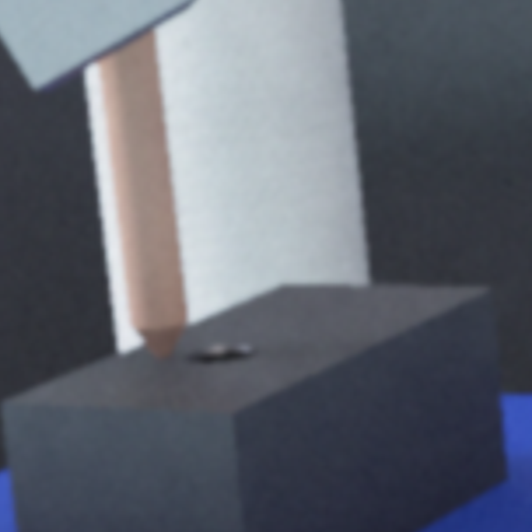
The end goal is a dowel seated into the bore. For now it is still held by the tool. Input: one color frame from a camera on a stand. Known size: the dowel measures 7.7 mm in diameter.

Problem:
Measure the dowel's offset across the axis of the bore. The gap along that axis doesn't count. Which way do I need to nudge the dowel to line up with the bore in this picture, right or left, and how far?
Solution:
Right, 7.3 mm
